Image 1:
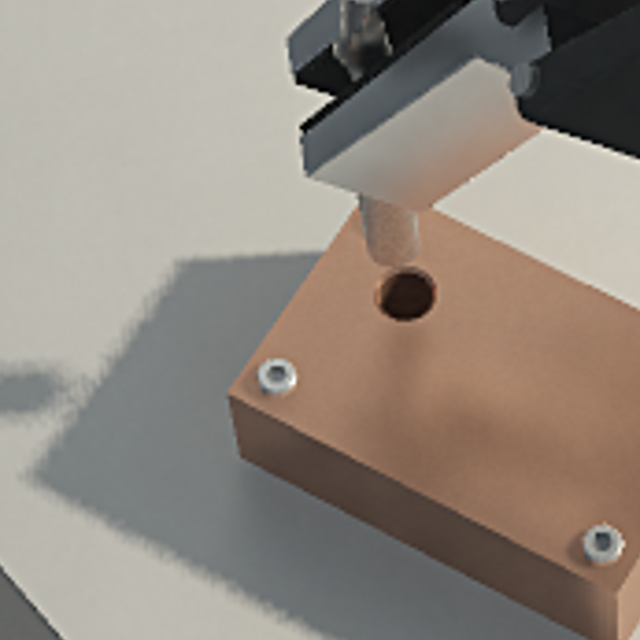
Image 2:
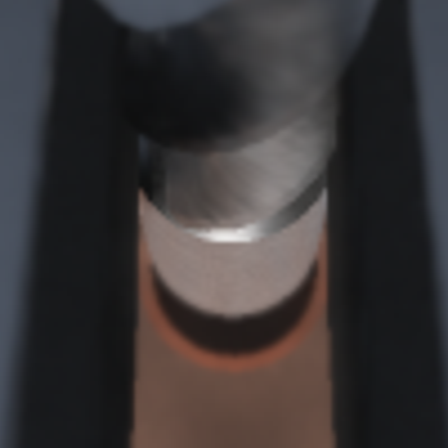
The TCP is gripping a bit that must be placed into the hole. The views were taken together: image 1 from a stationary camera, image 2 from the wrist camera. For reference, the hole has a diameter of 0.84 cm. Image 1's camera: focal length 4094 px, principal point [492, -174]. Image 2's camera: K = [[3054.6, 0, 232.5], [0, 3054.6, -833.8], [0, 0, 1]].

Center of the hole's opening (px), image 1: [405, 293]
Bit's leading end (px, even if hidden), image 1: [393, 247]
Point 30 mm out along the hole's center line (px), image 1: [392, 192]
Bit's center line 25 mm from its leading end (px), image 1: [379, 159]
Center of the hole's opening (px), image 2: [234, 267]
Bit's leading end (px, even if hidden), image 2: [232, 223]
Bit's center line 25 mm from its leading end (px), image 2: [232, 148]
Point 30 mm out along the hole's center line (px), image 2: [229, 208]
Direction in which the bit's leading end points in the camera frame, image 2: [0.00, 0.43, 0.90]
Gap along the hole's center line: 14.3 mm
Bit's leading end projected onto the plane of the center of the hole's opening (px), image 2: [234, 250]
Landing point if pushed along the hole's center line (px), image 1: [399, 294]
